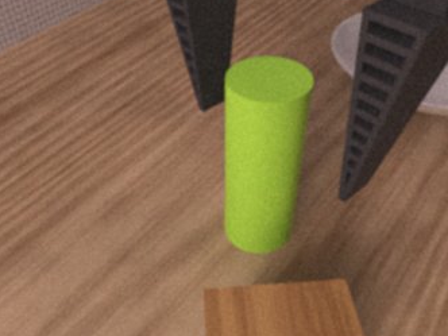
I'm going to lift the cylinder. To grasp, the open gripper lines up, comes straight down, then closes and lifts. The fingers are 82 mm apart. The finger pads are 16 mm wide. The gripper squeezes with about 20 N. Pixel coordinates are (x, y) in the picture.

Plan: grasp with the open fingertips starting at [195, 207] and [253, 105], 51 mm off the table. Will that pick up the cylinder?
Yes
